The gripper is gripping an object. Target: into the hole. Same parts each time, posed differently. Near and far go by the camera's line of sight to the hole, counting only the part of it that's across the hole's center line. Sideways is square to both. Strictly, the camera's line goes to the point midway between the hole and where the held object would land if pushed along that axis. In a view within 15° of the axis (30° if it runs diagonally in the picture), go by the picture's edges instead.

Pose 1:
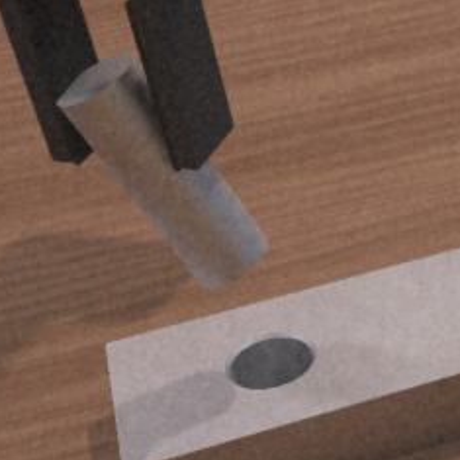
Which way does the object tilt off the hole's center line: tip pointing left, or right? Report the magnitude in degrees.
Right, 20.1 degrees
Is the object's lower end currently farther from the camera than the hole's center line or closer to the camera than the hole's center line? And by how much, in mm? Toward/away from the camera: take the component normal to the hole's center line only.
Farther, 1.3 mm
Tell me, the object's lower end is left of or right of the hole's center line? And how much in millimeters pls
Left, 2.0 mm

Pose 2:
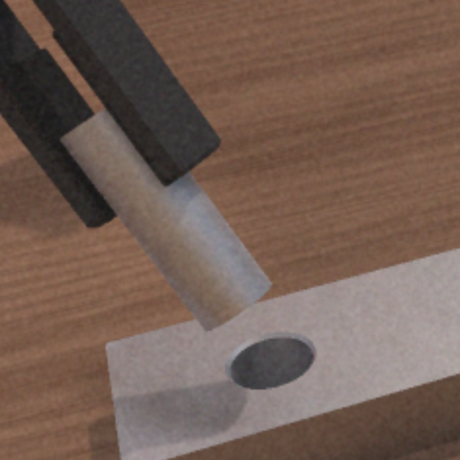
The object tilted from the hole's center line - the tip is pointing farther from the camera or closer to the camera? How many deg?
Closer, 24.0 degrees
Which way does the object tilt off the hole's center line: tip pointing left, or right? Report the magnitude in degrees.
Right, 21.3 degrees
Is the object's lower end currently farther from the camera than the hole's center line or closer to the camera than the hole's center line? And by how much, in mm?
Closer, 5.4 mm
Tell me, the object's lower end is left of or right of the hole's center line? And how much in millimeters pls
Left, 3.3 mm

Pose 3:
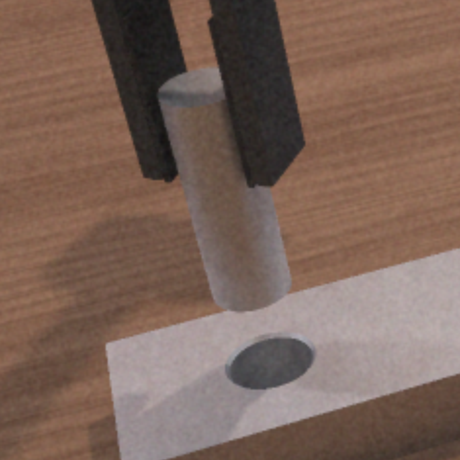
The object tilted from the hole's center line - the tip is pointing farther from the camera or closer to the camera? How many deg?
0.0 degrees
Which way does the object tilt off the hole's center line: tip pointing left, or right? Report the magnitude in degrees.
0.0 degrees
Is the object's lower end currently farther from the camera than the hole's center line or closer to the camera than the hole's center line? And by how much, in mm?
0.0 mm
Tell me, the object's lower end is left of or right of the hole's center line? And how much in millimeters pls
0.0 mm

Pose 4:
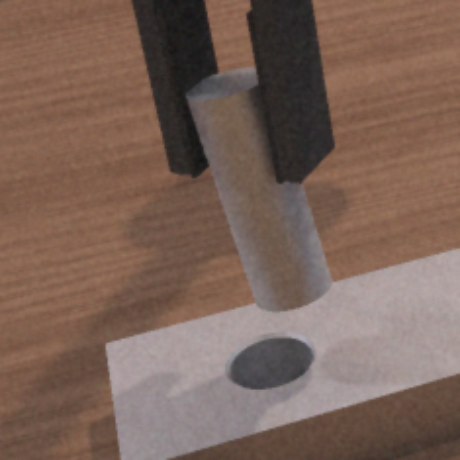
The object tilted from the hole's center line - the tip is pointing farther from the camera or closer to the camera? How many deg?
Closer, 7.9 degrees
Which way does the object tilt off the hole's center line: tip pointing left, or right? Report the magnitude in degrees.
Right, 4.0 degrees
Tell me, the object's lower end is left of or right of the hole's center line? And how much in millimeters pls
Right, 7.3 mm

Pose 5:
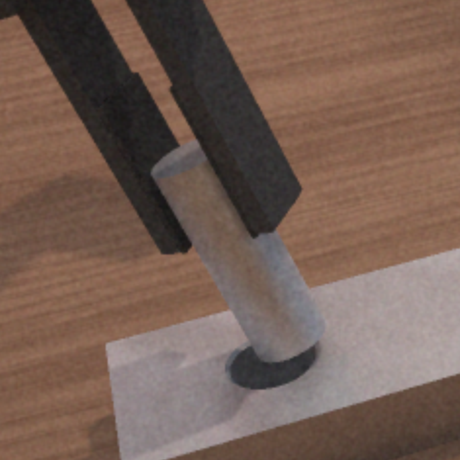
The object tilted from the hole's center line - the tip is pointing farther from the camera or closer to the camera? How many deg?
Closer, 8.7 degrees
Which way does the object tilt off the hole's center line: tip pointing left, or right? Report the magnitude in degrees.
Right, 13.9 degrees
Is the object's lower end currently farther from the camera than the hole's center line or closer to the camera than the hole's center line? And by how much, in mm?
Farther, 1.3 mm
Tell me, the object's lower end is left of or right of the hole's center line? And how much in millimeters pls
Right, 5.0 mm

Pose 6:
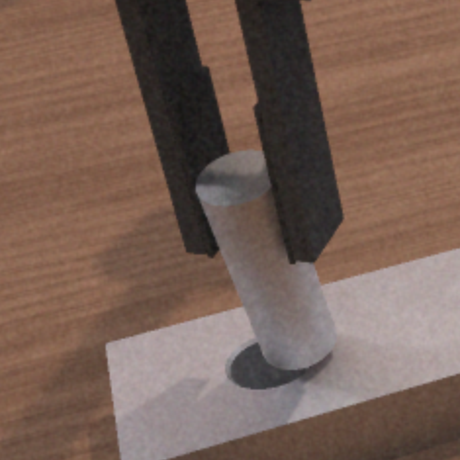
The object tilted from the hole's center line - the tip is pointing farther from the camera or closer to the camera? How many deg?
Farther, 8.6 degrees
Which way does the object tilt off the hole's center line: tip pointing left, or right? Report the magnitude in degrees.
Right, 5.3 degrees
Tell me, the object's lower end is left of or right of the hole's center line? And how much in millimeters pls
Right, 6.2 mm

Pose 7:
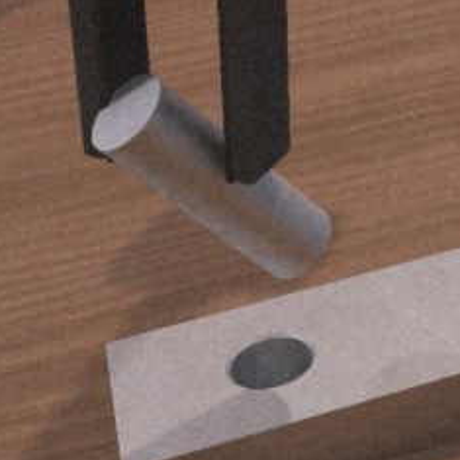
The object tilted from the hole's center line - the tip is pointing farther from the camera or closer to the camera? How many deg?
Farther, 10.7 degrees
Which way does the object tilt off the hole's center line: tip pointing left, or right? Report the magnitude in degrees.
Right, 31.4 degrees
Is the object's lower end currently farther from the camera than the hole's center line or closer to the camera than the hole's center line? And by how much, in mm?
Closer, 5.8 mm
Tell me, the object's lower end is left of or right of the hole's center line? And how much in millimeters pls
Right, 10.1 mm

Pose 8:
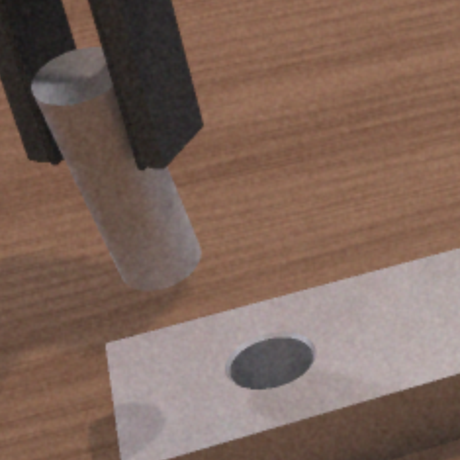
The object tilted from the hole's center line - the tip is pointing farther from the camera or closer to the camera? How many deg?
Farther, 10.3 degrees
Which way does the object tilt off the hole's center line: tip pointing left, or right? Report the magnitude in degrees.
Right, 5.1 degrees
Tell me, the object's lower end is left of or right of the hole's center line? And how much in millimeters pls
Left, 14.5 mm
